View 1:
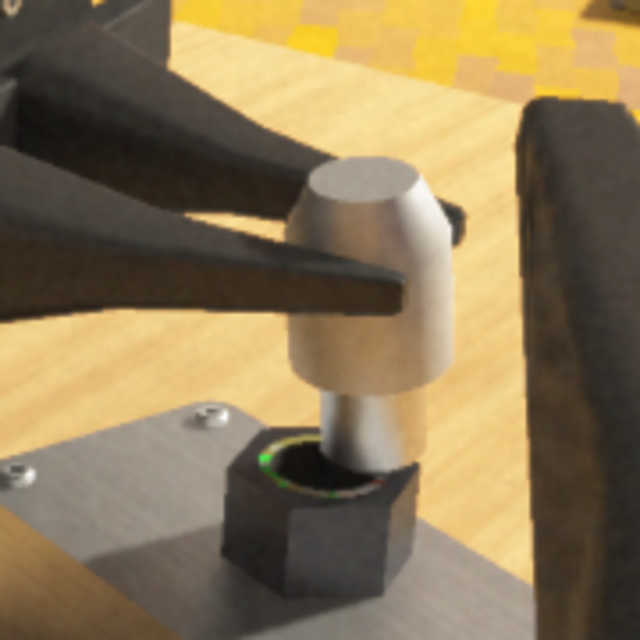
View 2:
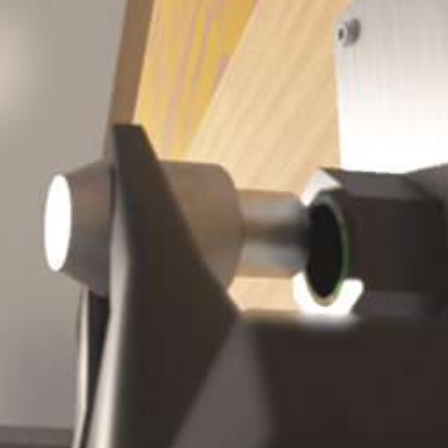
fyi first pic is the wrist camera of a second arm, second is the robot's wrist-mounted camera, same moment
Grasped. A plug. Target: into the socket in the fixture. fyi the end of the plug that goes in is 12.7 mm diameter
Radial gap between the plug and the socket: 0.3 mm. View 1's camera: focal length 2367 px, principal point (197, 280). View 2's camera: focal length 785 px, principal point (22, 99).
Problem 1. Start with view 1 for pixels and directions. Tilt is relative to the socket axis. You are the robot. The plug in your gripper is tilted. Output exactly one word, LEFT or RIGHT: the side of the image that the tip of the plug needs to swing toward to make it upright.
LEFT
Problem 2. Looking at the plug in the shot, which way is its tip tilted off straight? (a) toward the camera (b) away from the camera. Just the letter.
b
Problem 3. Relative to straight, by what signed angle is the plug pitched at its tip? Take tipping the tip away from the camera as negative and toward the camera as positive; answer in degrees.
-5°
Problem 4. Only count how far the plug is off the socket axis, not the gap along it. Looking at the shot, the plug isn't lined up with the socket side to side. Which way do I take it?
Left
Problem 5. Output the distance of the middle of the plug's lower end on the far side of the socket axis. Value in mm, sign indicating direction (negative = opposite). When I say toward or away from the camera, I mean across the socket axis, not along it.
+2
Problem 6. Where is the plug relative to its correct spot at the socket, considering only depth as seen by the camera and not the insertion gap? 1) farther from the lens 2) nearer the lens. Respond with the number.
1
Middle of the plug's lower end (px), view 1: (375, 457)
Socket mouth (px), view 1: (324, 465)
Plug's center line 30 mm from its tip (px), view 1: (366, 233)
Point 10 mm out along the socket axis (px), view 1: (331, 390)
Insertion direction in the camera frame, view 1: [-0.06, 0.92, 0.39]
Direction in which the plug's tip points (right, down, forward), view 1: [0.07, 0.89, 0.45]
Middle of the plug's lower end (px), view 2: (299, 235)
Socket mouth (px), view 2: (322, 250)
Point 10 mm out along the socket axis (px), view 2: (252, 246)
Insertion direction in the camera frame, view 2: [1.00, 0.07, 0.05]
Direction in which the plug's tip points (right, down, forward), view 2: [0.98, 0.08, 0.19]
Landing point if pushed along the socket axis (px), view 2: (304, 236)
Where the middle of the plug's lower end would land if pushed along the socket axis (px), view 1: (374, 463)
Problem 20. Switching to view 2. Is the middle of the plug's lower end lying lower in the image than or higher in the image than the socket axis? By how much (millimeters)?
Higher, 2 mm
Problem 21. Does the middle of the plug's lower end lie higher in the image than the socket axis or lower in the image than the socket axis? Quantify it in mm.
Higher, 2 mm
